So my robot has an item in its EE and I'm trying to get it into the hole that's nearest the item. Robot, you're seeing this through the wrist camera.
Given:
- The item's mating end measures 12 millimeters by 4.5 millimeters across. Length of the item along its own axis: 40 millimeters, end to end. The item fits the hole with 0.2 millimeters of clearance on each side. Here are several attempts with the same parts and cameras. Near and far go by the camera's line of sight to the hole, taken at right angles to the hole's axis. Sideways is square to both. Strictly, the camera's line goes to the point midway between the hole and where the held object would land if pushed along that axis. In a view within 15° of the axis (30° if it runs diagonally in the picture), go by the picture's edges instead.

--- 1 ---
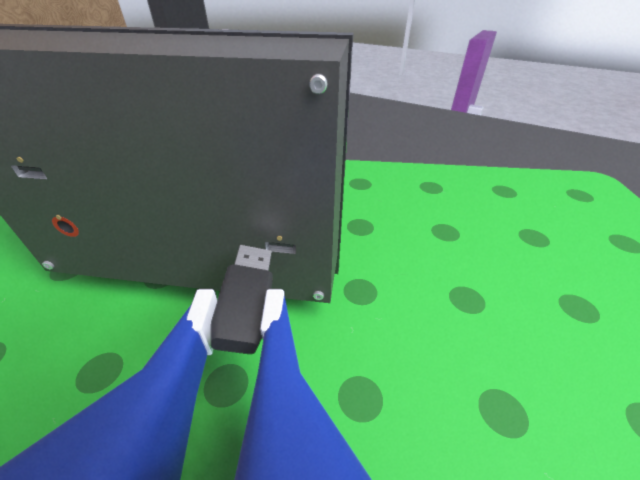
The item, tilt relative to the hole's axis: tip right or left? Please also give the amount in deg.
Left, 8°
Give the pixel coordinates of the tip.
[255, 251]
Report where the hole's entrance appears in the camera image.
[280, 247]
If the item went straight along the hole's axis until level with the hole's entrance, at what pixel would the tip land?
[259, 241]
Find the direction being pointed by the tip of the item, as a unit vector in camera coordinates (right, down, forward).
[0.00, -0.66, 0.75]

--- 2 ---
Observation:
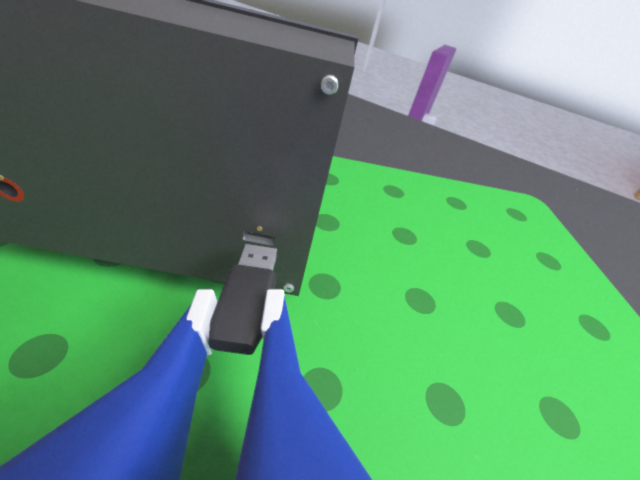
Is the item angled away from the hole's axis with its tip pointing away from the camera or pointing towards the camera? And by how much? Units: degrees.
Towards, 1°
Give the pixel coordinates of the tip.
[261, 250]
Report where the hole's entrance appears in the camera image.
[258, 238]
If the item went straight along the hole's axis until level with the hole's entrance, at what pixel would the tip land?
[264, 239]
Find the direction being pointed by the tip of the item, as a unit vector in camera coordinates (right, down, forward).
[0.08, -0.68, 0.73]
